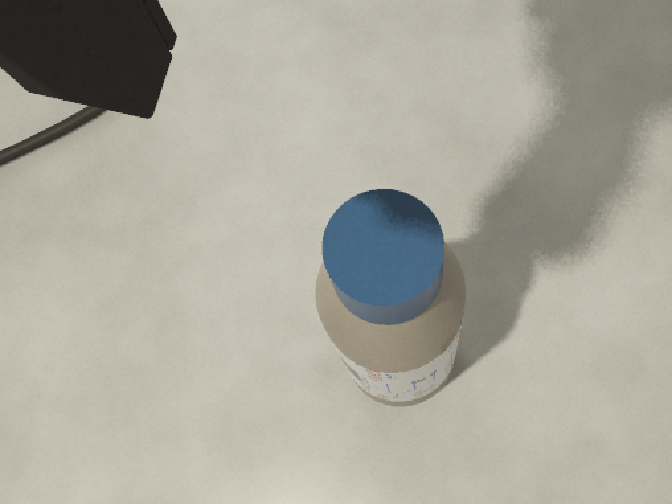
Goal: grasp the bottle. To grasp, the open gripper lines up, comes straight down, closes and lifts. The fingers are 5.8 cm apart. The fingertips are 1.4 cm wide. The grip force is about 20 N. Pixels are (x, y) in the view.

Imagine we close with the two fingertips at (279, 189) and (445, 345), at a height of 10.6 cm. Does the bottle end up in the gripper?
Yes
